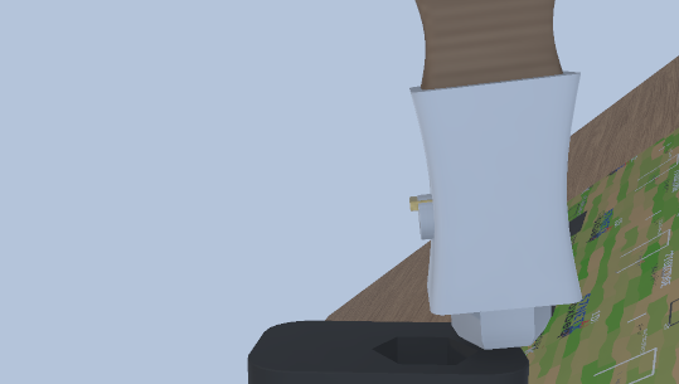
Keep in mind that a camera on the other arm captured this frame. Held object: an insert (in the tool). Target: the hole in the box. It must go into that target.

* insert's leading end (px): (501, 332)
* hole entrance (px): (424, 349)
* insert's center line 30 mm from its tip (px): (490, 101)
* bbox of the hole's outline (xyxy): [374, 336, 475, 365]
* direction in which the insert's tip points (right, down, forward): [0.11, 0.94, 0.33]
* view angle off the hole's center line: 72.8°
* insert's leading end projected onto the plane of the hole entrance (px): (500, 350)
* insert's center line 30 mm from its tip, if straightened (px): (514, 99)
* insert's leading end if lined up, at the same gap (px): (425, 331)

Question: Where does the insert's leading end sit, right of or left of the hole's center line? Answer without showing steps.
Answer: right

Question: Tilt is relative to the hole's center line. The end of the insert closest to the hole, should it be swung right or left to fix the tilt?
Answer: It should be swung left.

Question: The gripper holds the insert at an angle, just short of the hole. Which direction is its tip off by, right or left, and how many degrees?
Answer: Right, 5.8 degrees

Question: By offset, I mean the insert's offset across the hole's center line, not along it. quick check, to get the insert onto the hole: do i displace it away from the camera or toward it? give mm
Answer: toward the camera, 1.7 mm

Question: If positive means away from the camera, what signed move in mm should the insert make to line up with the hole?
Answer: -1.7 mm

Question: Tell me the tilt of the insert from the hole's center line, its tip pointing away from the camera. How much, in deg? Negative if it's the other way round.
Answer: 8.2

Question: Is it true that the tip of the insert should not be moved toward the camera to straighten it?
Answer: No
